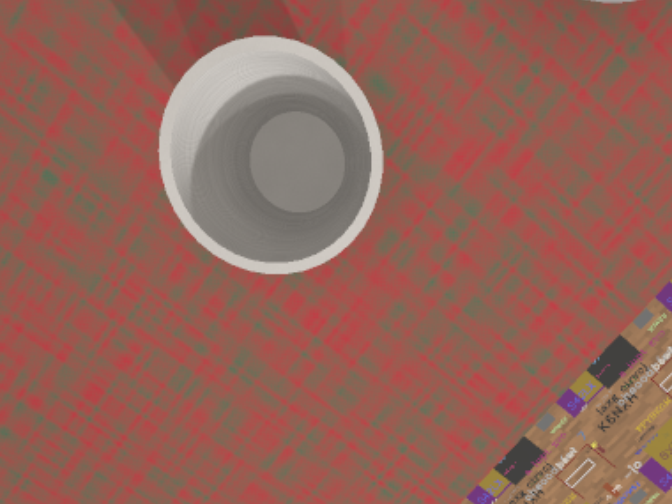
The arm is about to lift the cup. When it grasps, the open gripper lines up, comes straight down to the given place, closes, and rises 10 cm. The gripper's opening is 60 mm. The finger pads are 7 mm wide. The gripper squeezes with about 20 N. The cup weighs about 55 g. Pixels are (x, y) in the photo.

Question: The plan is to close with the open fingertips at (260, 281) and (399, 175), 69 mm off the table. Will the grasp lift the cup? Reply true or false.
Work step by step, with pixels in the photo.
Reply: Way in: clear.
The fingers overlap it by 23 mm from their tips.
They meet a corner or a slope.
That's too steep for friction to hold.
Answer: false
